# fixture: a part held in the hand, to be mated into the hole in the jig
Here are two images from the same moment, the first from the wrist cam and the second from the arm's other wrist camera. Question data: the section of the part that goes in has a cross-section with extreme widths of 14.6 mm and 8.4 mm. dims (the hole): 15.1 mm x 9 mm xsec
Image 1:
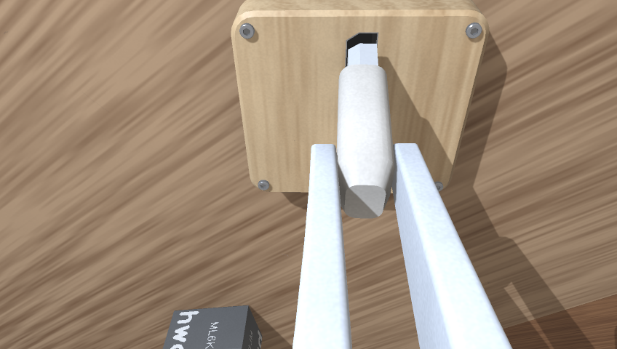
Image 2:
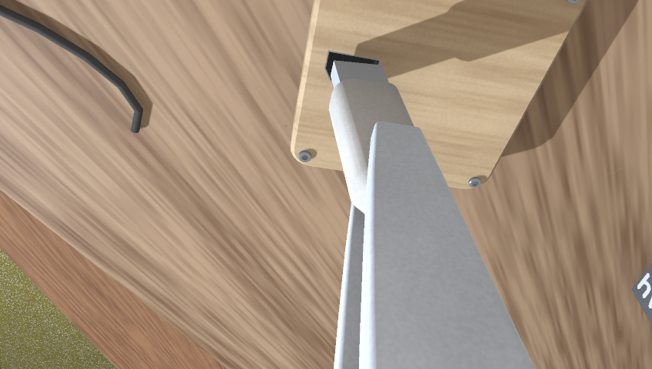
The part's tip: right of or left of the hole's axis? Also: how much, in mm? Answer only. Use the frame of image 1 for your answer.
0 mm

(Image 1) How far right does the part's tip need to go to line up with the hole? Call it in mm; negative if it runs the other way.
0

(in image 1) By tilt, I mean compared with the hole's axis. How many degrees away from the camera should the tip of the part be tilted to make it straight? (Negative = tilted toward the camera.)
9°

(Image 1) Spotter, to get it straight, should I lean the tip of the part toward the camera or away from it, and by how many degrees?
Away from the camera, 9°

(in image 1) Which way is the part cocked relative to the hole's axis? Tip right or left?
right

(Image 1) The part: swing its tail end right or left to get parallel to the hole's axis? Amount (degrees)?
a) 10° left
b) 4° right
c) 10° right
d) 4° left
b

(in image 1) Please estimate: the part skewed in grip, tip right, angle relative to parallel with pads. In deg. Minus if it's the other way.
3

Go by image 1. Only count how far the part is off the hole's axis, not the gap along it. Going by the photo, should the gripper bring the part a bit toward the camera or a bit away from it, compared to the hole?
A bit toward the camera, 1 mm.

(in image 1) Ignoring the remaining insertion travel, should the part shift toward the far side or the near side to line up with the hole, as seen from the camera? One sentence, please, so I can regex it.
It should shift toward the near side.

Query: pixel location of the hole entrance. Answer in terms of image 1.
(360, 56)

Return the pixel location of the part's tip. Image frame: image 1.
(360, 63)

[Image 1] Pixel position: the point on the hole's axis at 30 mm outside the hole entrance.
(367, 107)

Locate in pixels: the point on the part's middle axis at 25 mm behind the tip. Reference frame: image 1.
(362, 117)

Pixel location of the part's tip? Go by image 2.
(354, 74)

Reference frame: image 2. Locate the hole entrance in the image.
(351, 69)

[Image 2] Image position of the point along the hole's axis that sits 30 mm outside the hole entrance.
(354, 126)

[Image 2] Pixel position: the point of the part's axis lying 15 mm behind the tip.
(364, 104)

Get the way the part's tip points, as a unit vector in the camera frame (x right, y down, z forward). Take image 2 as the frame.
[-0.14, -0.70, 0.70]

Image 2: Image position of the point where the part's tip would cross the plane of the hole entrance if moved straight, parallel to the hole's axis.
(354, 70)

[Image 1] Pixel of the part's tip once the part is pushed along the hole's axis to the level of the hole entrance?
(360, 59)

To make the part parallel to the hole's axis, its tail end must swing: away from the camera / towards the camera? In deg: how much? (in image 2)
4° towards

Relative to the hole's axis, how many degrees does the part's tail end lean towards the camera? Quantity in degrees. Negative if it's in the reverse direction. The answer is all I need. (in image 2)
-4

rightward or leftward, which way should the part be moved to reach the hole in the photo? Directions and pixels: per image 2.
leftward

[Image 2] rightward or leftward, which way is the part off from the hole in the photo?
rightward
